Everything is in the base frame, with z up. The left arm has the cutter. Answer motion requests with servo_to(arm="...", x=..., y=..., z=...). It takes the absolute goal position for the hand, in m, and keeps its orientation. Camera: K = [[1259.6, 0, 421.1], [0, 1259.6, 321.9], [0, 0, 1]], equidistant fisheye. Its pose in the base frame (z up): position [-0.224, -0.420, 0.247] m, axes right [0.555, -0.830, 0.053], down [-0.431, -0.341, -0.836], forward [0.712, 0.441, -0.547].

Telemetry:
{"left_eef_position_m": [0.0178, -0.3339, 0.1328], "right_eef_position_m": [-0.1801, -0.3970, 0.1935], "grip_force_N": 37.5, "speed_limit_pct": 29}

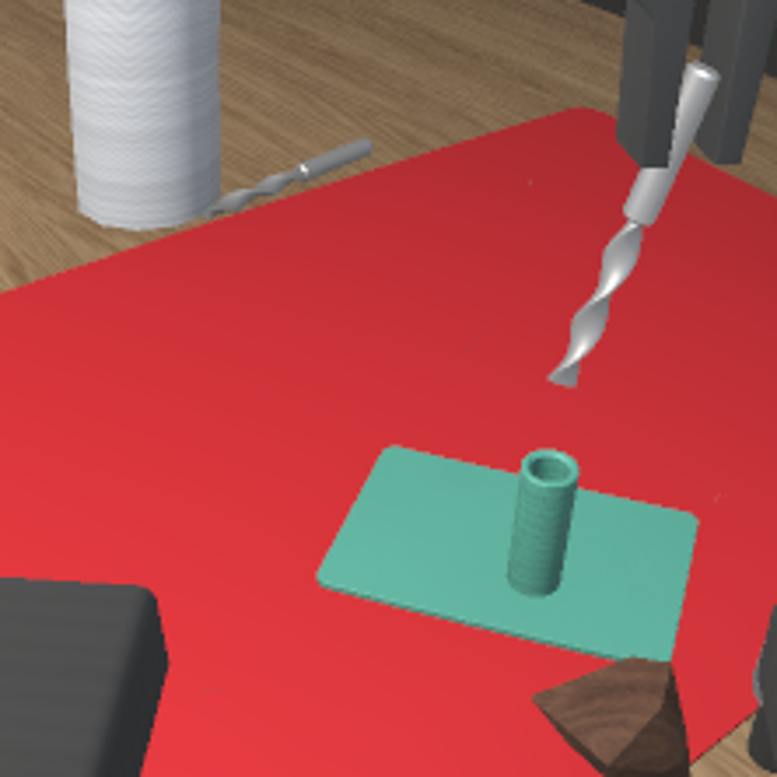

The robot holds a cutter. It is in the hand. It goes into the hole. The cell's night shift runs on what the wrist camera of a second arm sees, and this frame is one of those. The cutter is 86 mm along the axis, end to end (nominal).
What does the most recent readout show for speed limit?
29%
